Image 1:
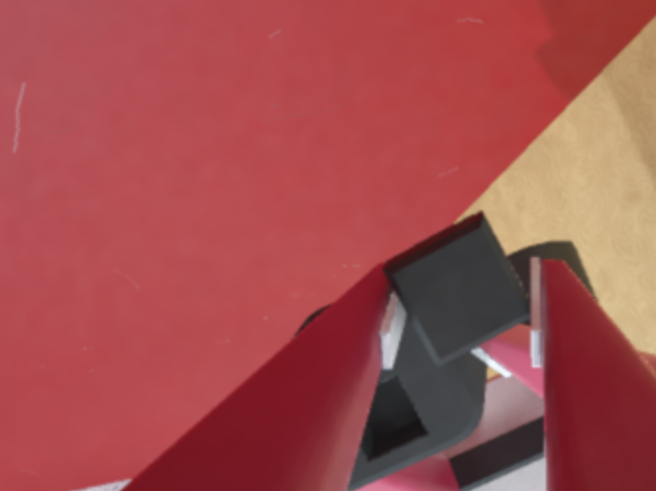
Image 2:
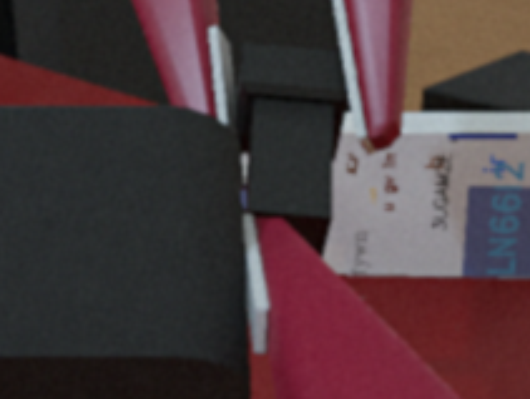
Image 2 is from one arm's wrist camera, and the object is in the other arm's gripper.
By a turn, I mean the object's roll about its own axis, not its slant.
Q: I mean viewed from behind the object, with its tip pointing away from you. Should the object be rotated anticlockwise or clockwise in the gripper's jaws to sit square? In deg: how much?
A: clockwise, 27°
